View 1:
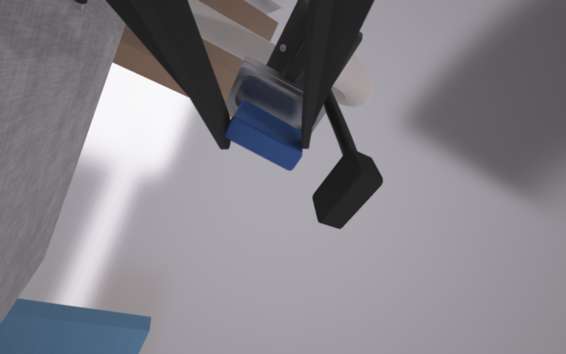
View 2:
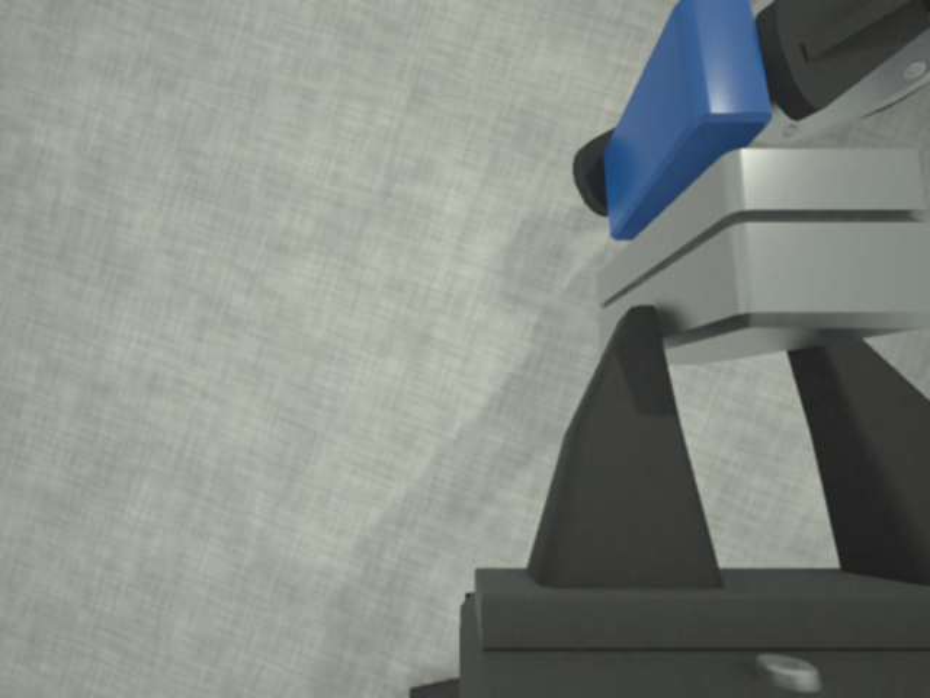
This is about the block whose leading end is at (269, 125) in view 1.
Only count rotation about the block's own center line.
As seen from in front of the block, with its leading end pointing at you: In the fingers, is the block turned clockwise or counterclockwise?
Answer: Counterclockwise

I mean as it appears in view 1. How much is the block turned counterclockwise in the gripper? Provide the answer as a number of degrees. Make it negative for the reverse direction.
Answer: -30.0

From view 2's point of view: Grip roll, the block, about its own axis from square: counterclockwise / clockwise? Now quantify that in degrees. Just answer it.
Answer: 30.0° counterclockwise
